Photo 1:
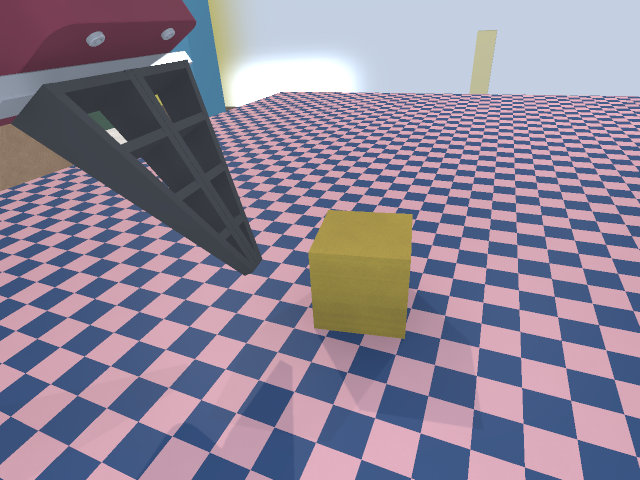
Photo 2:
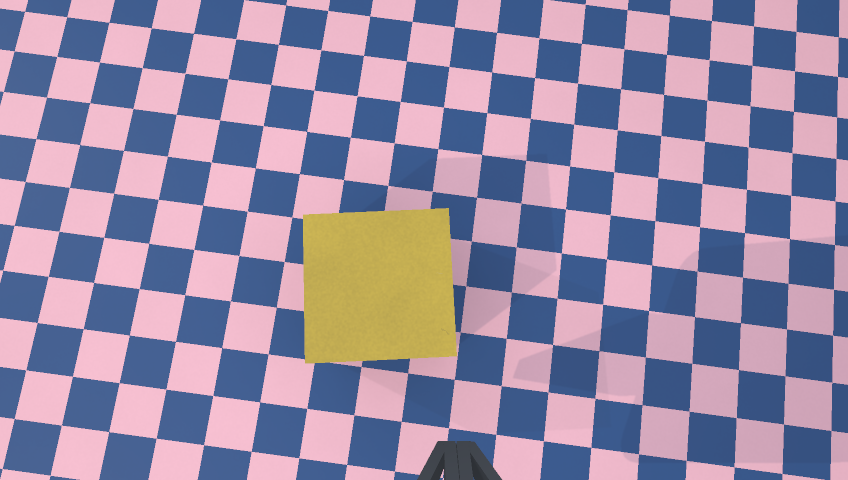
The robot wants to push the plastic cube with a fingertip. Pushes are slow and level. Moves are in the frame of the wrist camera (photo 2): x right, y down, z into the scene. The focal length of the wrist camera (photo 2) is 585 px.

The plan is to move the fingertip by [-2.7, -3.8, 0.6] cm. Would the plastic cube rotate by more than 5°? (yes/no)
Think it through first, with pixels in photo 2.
The push goes from [455, 448] to [352, 300].
In photo 2, it goes mostly up.
The center of mass is at [382, 289].
The push's line passes left of the center of mass.
Pushing up, left of the center of mass, turns it clockwise.
Answer: yes
